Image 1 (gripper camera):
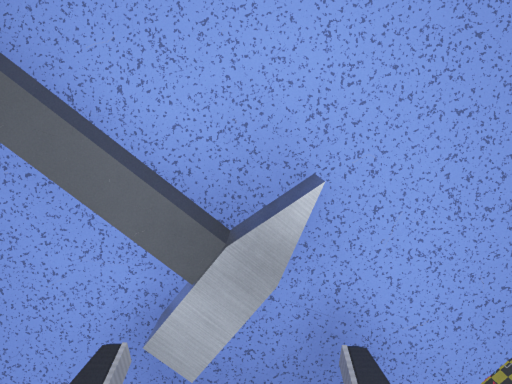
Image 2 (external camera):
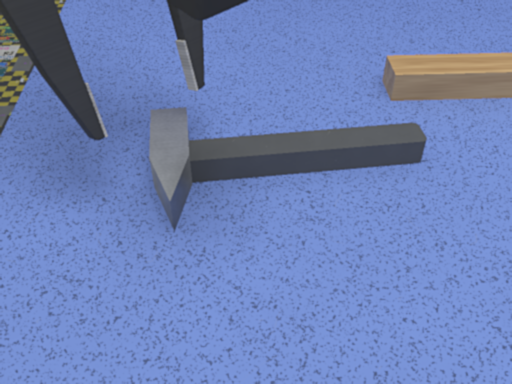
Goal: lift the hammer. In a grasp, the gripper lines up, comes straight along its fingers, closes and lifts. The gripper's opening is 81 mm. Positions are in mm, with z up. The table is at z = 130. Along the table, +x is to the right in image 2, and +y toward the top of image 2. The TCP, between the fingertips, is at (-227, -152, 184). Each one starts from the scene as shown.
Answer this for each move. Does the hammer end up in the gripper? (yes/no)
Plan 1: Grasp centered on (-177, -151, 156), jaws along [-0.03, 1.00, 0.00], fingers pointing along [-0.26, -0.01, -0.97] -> no
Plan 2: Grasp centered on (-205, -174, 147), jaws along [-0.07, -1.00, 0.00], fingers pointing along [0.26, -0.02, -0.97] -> no
